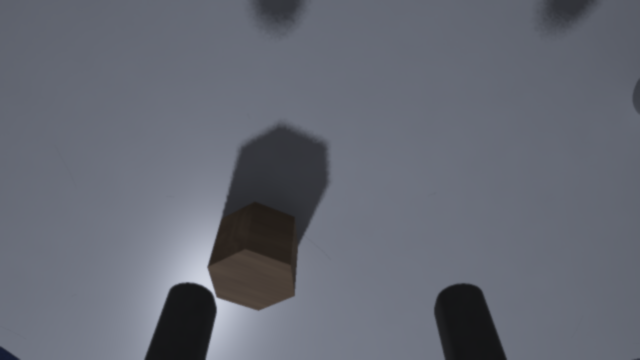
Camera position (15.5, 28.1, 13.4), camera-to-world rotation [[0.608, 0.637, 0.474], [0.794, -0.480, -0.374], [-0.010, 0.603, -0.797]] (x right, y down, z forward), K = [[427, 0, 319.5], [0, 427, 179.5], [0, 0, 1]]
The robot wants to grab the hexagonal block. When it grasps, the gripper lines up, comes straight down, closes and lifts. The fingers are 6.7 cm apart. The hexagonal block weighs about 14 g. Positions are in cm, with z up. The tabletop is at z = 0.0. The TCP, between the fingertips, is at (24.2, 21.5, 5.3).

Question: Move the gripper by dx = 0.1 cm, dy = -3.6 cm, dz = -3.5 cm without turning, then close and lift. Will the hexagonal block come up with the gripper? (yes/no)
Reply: yes

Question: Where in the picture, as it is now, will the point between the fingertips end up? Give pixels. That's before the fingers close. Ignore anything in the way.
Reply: (255, 264)

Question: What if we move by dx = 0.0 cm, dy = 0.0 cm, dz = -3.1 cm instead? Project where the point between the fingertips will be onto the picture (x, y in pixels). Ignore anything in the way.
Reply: (325, 230)
